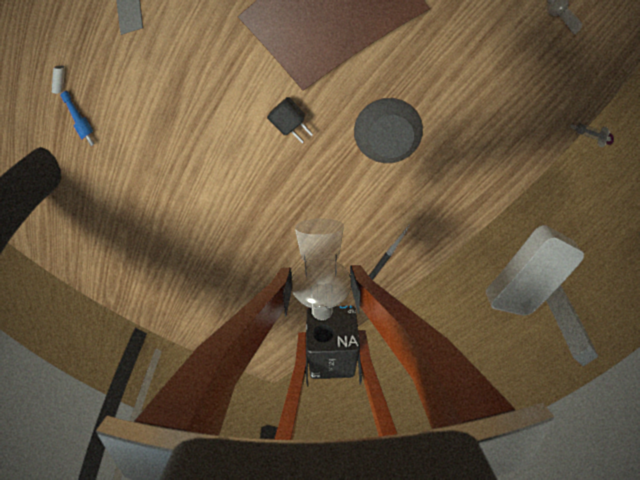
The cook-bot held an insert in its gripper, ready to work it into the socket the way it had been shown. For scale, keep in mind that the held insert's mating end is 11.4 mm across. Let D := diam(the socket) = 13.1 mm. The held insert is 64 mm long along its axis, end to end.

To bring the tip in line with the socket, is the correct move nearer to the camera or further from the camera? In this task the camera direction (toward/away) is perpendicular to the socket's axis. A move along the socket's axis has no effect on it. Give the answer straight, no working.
nearer
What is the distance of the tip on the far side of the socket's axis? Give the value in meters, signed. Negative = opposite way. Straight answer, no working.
+0.003
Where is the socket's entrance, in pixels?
(323, 333)
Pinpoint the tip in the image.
(322, 311)
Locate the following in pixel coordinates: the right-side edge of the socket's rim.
(333, 332)
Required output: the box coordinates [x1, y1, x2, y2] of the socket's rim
[312, 324, 333, 342]
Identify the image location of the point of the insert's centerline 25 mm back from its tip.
(321, 284)
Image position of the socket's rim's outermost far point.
(322, 324)
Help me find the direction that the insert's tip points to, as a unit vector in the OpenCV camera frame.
[0.02, 0.73, 0.68]
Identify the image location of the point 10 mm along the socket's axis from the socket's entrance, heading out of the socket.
(322, 324)
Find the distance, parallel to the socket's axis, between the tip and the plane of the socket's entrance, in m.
0.019 m
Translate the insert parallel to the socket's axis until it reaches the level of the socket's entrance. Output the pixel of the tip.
(323, 329)
